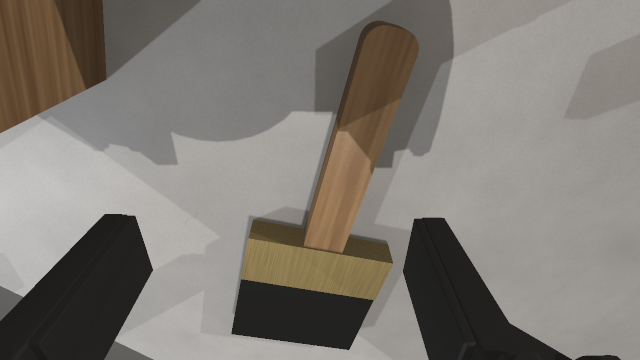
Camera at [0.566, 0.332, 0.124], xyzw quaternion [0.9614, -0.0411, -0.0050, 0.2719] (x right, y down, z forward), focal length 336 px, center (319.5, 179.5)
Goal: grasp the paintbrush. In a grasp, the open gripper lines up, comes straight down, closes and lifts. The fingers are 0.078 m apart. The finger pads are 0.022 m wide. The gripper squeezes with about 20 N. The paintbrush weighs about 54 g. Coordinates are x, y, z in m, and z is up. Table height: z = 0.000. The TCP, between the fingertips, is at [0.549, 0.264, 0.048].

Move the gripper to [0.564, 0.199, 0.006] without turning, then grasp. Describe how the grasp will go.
A finger hits the paintbrush on the way in.

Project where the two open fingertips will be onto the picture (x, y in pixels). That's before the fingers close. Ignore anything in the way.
[256, 282] and [410, 282]
